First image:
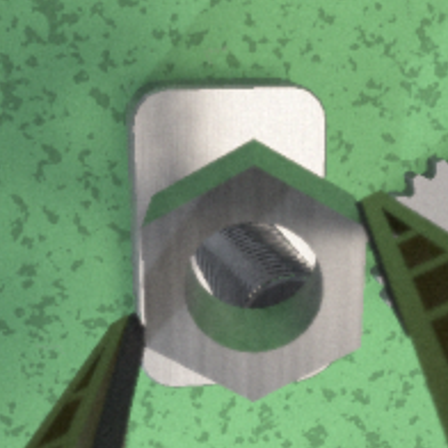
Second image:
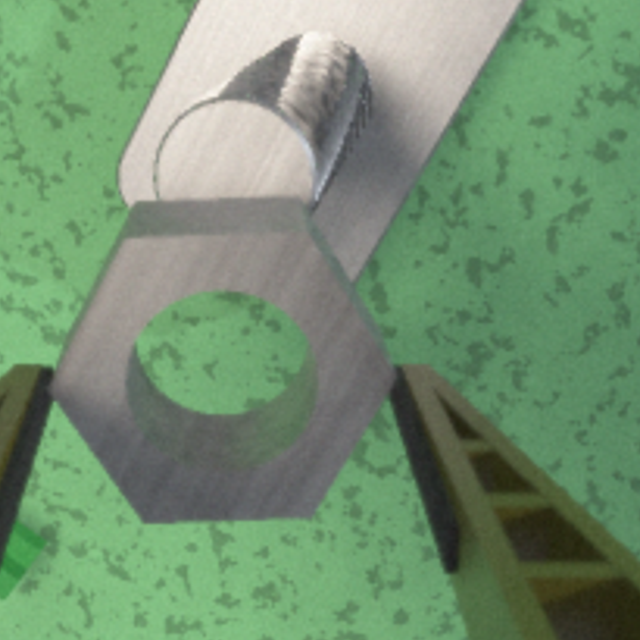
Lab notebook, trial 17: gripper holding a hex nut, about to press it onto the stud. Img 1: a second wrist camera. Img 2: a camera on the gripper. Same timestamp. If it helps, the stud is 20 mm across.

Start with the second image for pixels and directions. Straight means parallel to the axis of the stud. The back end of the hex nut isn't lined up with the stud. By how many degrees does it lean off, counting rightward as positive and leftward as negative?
+11°

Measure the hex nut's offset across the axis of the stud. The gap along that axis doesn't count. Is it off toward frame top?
No

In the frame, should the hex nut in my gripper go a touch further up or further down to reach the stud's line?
up

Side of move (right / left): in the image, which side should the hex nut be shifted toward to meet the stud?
Right

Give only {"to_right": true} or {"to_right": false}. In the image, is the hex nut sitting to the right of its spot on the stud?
{"to_right": false}

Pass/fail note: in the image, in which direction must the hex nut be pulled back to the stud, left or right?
Right
